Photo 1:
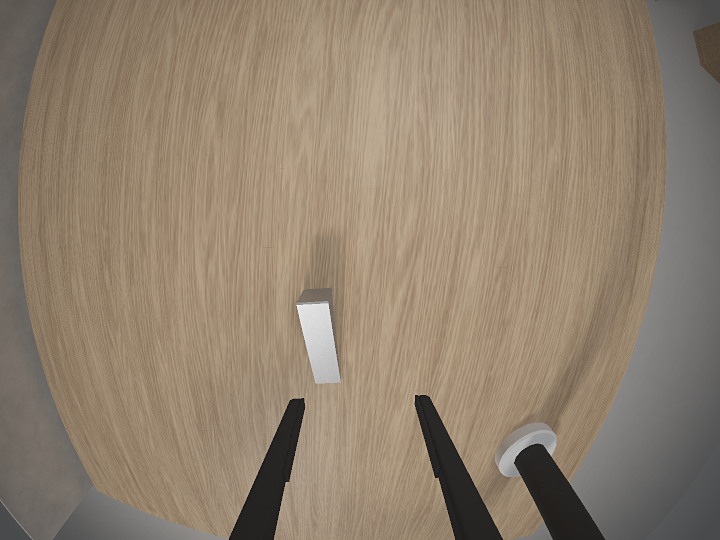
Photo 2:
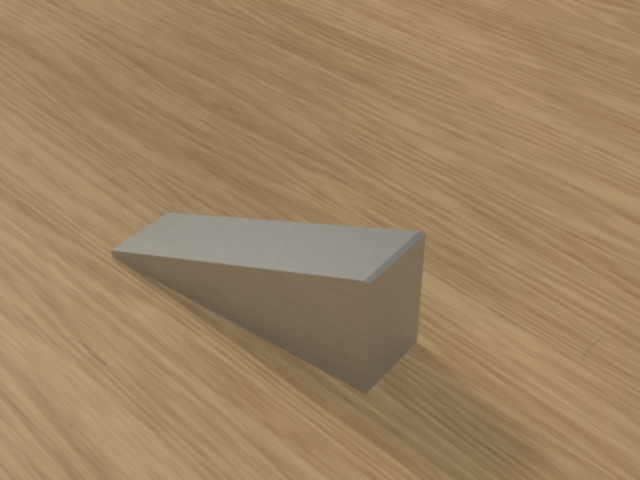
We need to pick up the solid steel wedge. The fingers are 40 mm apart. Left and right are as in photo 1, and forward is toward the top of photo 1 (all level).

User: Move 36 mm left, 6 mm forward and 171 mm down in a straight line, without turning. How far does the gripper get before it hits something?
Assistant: All the way
